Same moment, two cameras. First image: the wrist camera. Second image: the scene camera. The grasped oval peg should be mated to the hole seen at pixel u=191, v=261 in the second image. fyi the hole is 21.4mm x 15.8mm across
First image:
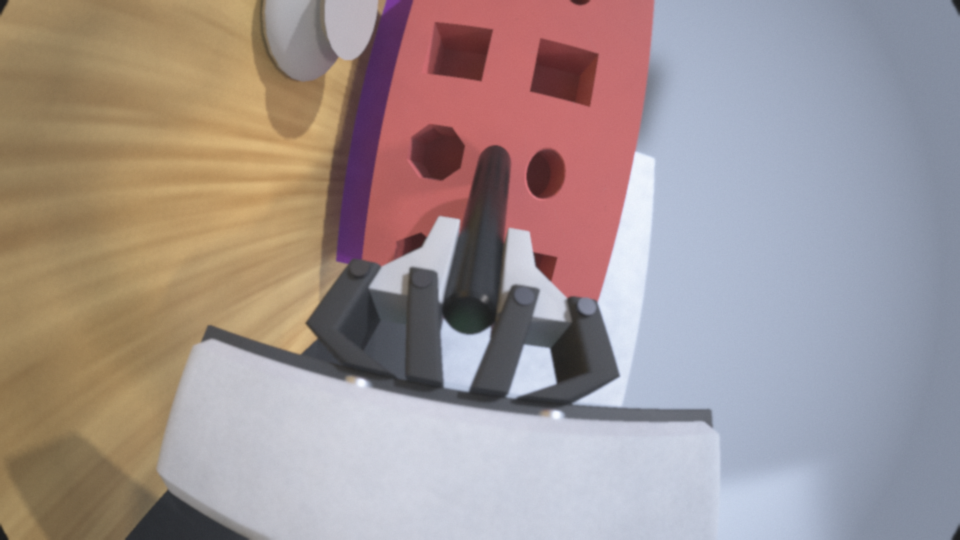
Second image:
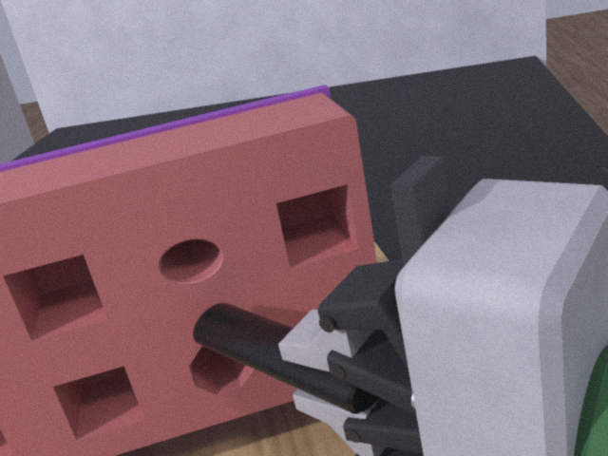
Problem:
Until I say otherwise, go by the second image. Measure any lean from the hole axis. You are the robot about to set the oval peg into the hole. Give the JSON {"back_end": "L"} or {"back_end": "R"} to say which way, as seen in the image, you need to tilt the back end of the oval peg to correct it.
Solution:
{"back_end": "L"}
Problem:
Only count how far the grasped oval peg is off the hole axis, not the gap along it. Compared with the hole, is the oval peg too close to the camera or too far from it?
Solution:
Too far
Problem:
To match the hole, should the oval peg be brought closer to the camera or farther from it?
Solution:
Closer
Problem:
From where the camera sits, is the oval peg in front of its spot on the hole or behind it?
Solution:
behind
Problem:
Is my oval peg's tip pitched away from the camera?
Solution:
Yes.
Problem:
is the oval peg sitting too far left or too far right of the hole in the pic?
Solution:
too far right
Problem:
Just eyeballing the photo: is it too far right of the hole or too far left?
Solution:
It's too far right.
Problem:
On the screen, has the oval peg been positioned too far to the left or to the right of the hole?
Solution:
It has been positioned too far to the right.
